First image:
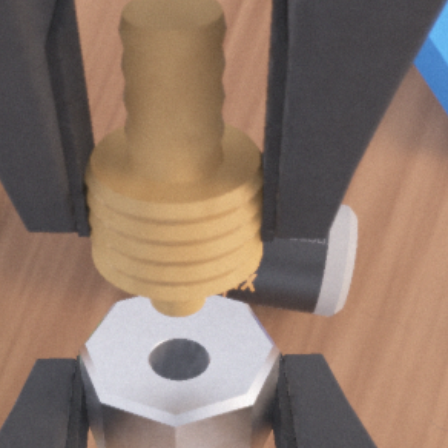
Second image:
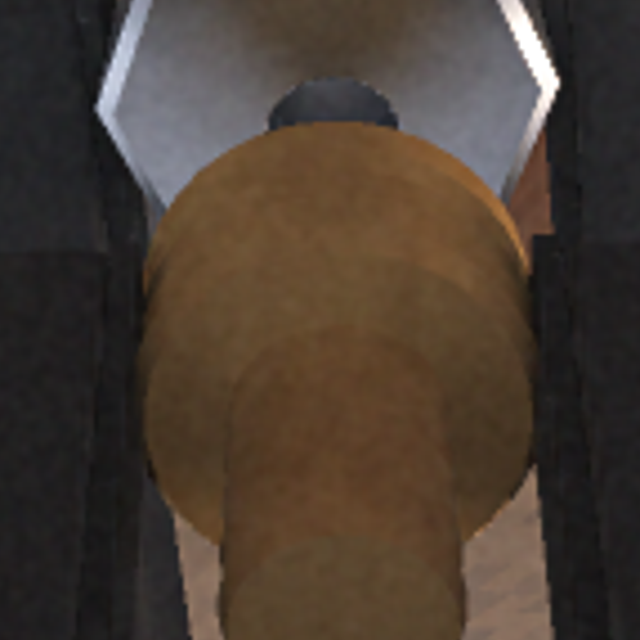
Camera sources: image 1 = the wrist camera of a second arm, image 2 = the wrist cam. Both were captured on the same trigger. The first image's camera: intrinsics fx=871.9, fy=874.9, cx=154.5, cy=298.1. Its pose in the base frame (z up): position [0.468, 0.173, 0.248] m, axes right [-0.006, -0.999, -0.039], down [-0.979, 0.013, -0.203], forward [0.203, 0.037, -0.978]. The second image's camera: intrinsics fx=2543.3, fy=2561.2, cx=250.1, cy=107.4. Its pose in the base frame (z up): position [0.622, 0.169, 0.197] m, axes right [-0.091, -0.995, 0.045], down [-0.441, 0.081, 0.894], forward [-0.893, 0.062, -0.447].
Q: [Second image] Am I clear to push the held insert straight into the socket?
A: Yes. It's lined up and straight, so push it straight in.
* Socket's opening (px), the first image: (179,358)
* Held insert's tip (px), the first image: (178,299)
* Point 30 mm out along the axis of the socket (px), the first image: (174,166)
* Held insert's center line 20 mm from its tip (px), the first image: (175,163)
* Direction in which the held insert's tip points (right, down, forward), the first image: [0.03, 0.77, 0.64]
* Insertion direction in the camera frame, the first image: [0.03, 0.77, 0.64]
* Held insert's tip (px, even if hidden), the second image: (333,221)
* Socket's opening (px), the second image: (332,142)
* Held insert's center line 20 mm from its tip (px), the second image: (338,412)
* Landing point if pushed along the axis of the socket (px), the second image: (332,141)
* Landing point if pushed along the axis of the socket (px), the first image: (179,358)
